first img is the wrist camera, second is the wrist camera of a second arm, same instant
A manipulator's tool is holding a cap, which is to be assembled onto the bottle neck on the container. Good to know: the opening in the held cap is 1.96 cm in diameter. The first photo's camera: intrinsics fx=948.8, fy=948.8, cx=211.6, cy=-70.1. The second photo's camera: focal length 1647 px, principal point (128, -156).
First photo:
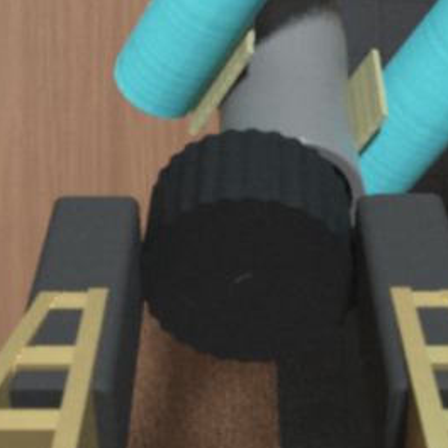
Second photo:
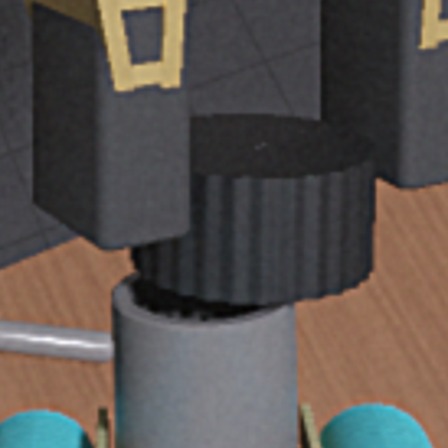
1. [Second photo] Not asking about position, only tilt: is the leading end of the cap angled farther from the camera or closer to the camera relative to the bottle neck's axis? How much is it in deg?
closer, 1°
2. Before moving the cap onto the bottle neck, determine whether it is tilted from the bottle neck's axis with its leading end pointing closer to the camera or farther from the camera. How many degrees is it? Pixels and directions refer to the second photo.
closer, 1°
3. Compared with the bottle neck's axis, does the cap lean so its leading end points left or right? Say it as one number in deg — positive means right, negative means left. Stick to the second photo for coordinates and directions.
-2
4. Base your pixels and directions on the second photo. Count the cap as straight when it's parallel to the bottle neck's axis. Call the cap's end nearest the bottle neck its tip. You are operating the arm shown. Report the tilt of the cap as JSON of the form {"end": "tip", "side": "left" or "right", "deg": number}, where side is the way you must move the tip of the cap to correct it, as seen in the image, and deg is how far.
{"end": "tip", "side": "right", "deg": 2}
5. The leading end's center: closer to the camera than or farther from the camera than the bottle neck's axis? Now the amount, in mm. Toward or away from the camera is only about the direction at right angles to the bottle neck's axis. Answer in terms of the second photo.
farther, 2.4 mm
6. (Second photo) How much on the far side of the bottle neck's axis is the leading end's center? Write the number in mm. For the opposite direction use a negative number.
2.4
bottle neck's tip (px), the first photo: (292, 200)
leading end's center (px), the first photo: (249, 210)
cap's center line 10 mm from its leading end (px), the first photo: (247, 271)
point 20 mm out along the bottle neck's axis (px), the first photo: (305, 330)
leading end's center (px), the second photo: (251, 260)
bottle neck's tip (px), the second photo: (203, 290)
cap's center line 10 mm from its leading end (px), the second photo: (253, 161)
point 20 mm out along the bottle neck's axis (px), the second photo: (199, 91)
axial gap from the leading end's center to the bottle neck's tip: 2.1 mm
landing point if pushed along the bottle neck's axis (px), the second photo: (251, 280)
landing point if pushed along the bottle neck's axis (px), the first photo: (248, 198)
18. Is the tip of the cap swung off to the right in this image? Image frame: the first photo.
Yes.
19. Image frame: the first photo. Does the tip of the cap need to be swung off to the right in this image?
No.
